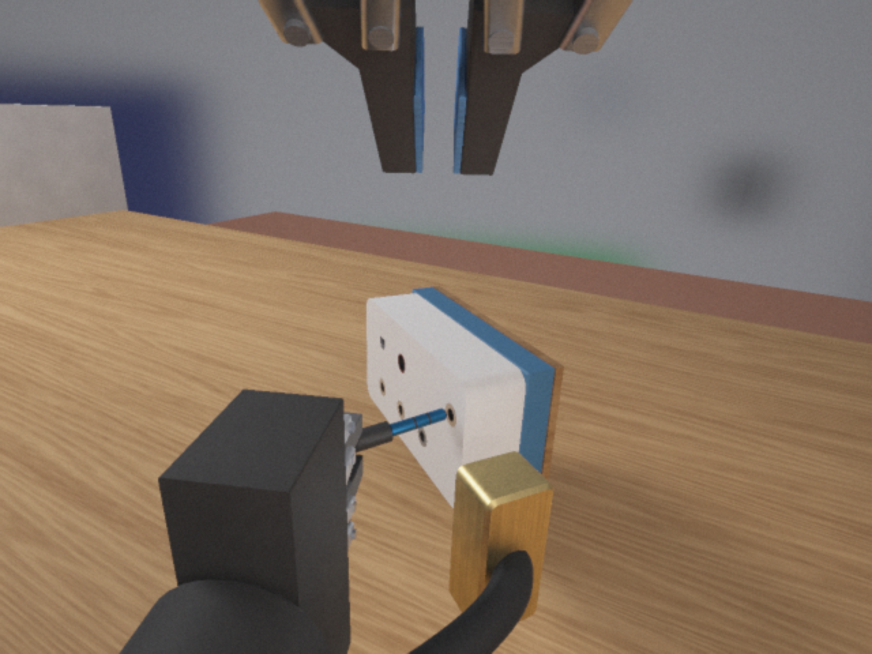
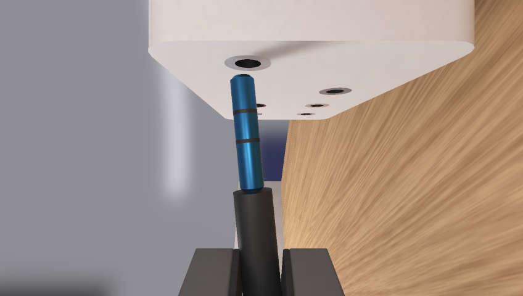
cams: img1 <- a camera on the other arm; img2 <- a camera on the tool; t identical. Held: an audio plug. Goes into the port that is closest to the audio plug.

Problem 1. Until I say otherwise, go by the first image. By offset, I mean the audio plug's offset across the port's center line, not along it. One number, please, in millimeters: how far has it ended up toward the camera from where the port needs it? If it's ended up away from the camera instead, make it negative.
+1 mm

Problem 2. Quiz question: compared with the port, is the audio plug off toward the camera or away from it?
Toward it

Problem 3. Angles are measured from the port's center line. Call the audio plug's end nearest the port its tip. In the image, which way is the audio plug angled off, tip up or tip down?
Tip up

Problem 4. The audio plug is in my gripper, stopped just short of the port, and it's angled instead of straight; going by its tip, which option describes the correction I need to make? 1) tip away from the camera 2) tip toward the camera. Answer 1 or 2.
1

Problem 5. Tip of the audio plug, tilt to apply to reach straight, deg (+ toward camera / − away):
-3°

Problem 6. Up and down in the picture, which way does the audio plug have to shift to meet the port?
Down

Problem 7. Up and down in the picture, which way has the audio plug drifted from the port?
Up

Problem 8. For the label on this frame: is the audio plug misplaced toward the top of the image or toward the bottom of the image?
Top
